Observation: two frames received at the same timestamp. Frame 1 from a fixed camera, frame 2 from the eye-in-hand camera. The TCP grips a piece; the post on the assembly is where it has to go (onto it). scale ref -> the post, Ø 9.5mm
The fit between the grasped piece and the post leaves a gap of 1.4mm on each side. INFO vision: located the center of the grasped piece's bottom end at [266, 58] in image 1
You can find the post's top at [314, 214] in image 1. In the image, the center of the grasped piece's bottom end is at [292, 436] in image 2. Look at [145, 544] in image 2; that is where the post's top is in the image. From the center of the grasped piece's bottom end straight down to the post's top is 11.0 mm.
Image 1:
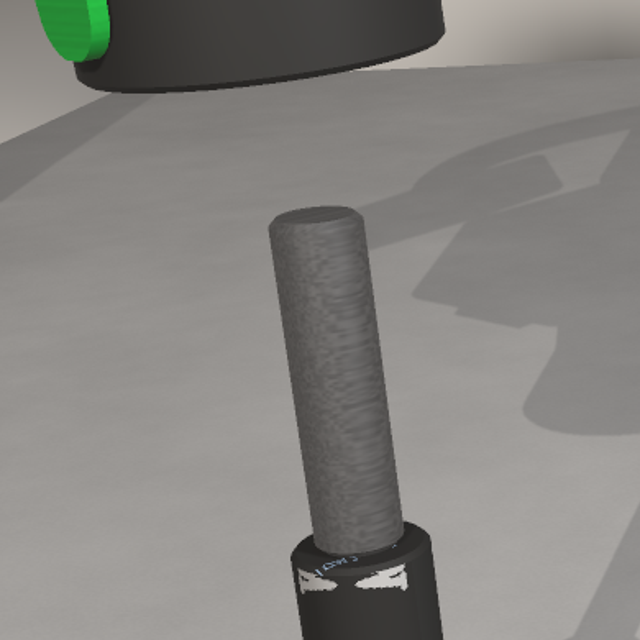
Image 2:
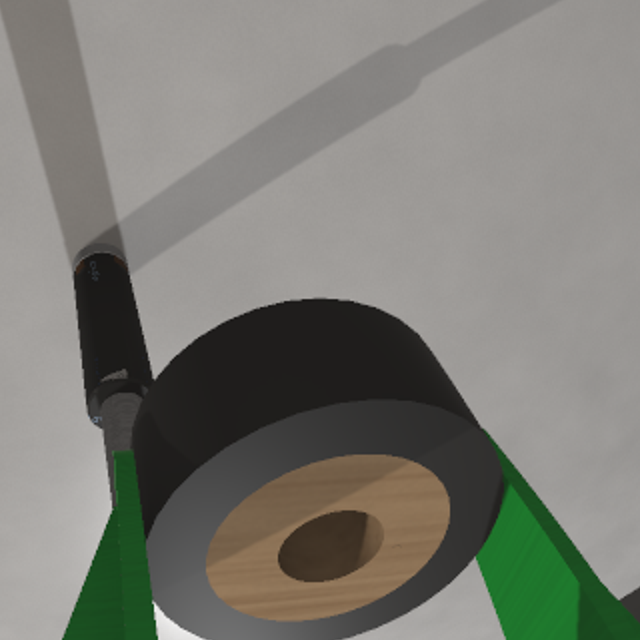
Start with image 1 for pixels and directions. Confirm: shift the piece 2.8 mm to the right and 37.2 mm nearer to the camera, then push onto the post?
No. Tilt the piece's rear end 2° to the right, pivoting on its leading end. Then make that move, and guide it straight on.
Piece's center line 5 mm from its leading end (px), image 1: [257, 15]
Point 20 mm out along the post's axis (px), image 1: [287, 14]
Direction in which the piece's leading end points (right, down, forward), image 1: [0.09, 0.93, 0.35]
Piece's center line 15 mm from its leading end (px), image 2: [322, 522]
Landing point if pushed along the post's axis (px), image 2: [270, 383]
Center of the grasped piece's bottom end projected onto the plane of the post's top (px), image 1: [279, 152]
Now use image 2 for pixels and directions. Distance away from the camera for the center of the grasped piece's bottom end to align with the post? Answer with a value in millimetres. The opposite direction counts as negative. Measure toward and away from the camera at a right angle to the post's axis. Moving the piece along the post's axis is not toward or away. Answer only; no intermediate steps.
27.8
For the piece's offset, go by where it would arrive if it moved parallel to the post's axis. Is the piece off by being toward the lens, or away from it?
Toward the lens, 27.8 mm.
